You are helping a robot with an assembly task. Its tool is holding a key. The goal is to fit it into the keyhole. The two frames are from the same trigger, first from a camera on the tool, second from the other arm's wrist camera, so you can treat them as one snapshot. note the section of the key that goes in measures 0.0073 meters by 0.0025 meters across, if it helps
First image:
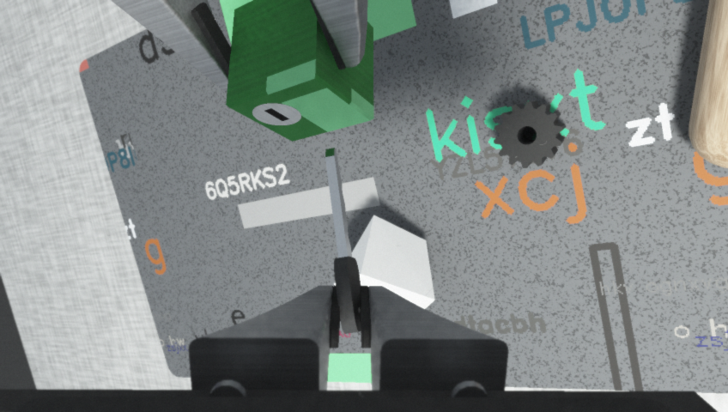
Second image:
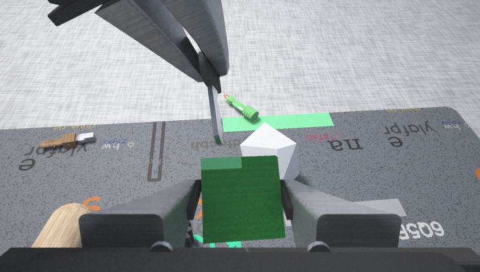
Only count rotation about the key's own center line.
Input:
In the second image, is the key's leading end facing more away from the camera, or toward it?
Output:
toward
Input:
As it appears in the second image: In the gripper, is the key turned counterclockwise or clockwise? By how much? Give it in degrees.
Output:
clockwise, 9°
